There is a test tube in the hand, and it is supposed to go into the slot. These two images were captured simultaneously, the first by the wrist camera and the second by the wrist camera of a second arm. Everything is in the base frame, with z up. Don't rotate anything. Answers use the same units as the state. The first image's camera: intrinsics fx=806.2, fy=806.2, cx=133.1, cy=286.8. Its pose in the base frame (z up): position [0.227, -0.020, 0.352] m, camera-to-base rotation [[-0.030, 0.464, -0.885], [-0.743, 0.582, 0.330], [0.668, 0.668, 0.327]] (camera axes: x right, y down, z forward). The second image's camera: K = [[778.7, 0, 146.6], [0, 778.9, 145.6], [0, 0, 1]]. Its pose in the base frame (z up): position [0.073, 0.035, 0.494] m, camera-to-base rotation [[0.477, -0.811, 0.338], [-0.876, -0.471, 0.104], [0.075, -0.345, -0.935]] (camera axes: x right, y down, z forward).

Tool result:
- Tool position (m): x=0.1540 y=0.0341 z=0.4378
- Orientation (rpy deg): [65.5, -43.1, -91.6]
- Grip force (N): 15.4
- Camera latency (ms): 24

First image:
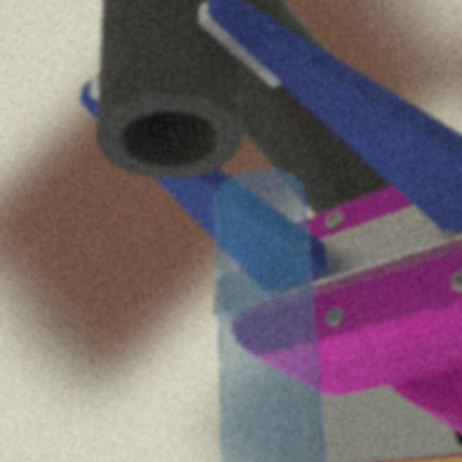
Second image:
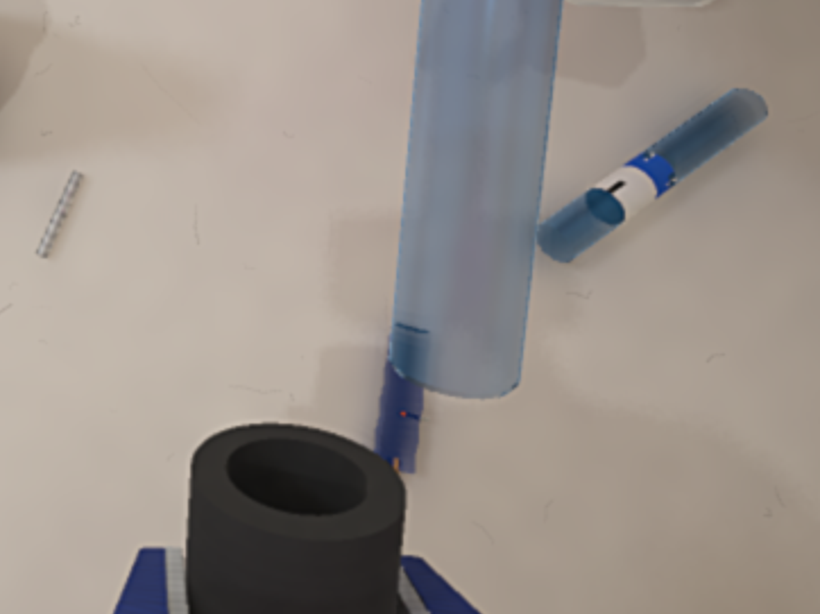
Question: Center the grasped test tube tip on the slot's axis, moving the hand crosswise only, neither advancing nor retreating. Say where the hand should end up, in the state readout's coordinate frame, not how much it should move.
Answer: x=0.1483 y=0.0499 z=0.4333
